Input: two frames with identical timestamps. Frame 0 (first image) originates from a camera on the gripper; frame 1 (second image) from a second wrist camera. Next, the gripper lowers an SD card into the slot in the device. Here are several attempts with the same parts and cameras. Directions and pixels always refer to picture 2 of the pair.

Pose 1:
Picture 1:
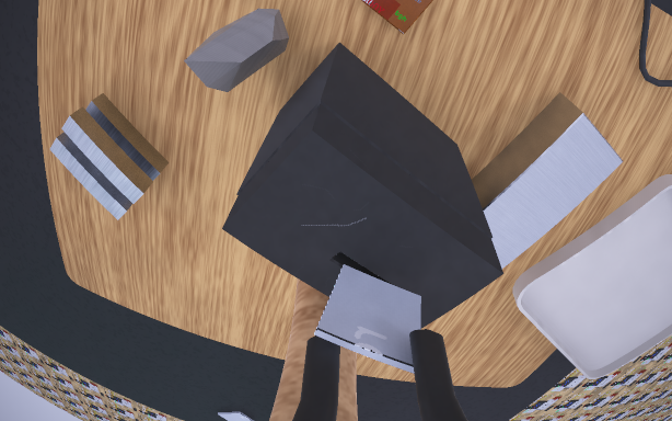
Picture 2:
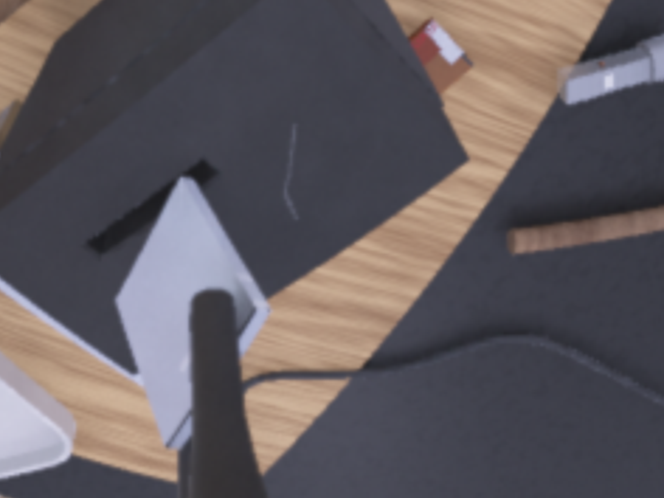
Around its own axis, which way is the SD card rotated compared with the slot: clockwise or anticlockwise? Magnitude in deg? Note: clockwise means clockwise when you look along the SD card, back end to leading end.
anticlockwise, 20°
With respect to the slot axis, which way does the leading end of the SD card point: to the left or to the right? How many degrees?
left, 17°
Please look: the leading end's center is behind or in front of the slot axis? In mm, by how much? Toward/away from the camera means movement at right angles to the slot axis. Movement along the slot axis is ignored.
behind, 3.2 mm
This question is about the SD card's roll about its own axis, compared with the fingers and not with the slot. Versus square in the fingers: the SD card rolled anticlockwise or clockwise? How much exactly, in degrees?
clockwise, 24°
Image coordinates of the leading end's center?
(153, 242)
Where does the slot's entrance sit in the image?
(149, 212)
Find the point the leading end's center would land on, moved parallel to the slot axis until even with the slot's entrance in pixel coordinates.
(154, 229)

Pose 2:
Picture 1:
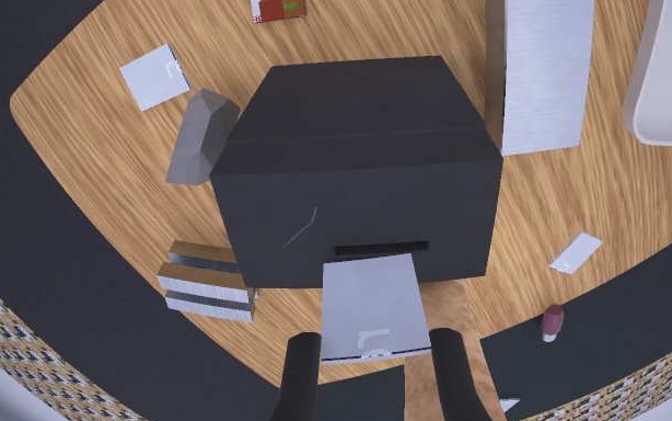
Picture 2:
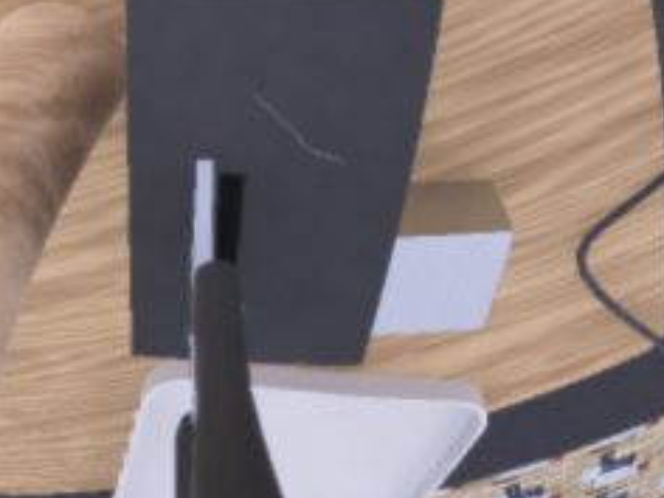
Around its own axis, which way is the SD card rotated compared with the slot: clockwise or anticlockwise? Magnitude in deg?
anticlockwise, 3°
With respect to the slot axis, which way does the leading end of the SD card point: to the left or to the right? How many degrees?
left, 2°
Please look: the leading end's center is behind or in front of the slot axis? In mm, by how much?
in front, 4.3 mm
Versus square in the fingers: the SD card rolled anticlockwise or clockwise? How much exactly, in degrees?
anticlockwise, 5°
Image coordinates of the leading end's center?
(206, 221)
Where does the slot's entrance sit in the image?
(226, 240)
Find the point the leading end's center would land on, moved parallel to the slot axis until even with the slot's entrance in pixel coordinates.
(206, 218)

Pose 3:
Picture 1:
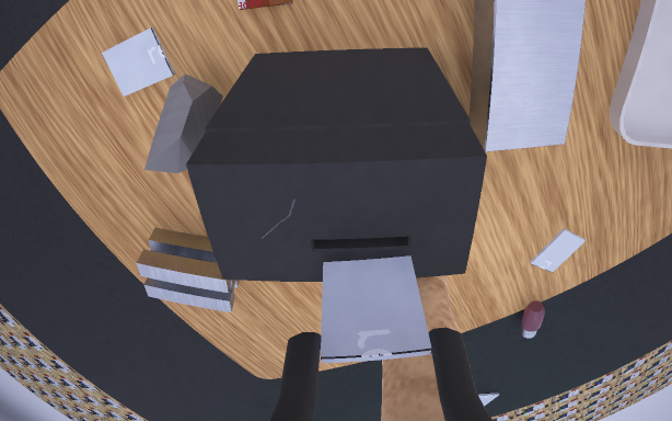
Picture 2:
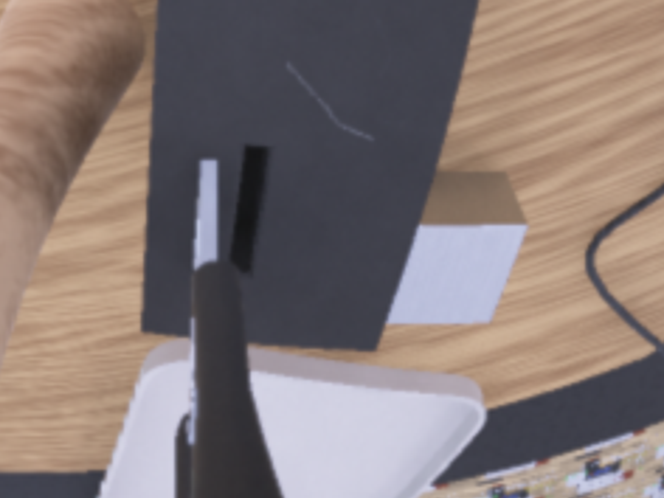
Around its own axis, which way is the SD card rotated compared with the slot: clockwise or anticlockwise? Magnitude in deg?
anticlockwise, 1°
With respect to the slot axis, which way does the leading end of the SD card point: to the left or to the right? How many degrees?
left, 4°
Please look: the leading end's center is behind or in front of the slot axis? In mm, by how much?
behind, 1.3 mm
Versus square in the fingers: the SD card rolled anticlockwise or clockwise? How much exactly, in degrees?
anticlockwise, 1°
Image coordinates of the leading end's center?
(204, 221)
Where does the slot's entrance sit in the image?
(247, 216)
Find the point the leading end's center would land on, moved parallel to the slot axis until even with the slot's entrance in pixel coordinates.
(204, 219)
